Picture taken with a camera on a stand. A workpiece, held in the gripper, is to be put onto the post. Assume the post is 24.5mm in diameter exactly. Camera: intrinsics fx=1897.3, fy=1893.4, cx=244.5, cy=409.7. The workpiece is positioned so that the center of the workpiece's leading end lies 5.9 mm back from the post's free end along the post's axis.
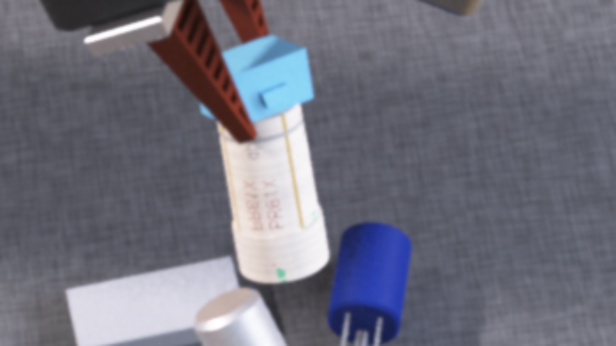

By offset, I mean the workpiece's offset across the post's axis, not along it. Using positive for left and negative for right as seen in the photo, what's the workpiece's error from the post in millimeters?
-24.2 mm
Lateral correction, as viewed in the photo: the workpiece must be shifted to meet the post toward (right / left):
Left
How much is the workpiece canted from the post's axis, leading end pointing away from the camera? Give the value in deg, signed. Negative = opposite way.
7
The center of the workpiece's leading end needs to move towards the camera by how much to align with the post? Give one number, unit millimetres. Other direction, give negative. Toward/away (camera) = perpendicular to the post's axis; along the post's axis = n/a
-7.0
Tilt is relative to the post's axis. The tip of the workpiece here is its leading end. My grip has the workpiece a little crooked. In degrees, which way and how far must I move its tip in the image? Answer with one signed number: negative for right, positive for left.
-15°
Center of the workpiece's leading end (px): (284, 262)
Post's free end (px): (223, 304)
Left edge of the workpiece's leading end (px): (241, 272)
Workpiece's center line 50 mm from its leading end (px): (259, 120)
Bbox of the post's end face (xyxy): [195, 287, 250, 322]
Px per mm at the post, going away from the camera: 1.0
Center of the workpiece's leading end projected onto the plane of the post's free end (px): (292, 277)
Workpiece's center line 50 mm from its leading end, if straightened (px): (216, 129)
